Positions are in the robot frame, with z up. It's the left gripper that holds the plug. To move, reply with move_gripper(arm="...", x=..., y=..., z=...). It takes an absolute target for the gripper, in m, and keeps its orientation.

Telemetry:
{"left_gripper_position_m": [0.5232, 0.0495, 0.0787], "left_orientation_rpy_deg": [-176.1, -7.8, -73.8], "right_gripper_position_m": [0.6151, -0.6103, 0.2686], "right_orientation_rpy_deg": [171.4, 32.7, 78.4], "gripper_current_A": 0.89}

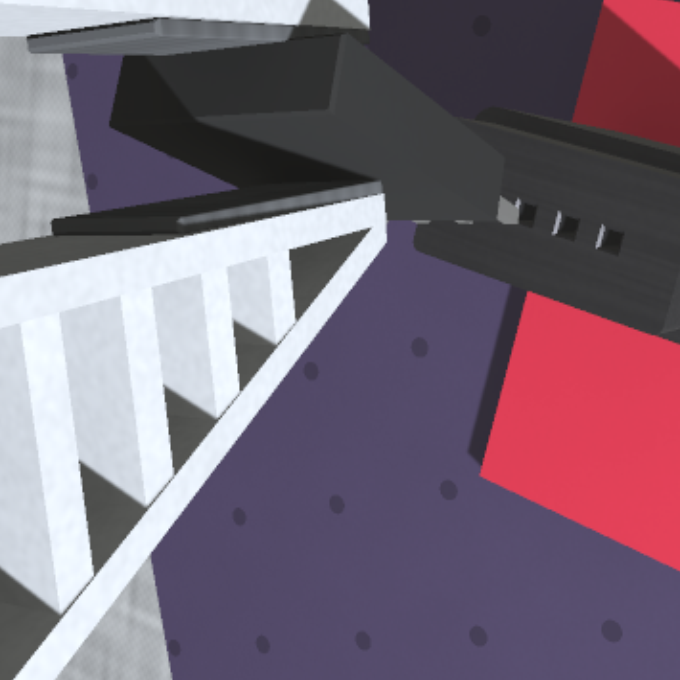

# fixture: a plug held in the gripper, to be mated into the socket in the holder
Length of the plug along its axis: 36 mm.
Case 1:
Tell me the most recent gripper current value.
0.89 A
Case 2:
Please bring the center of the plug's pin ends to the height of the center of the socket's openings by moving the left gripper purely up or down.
move_gripper(arm="left", x=0.5232, y=0.0495, z=0.0718)
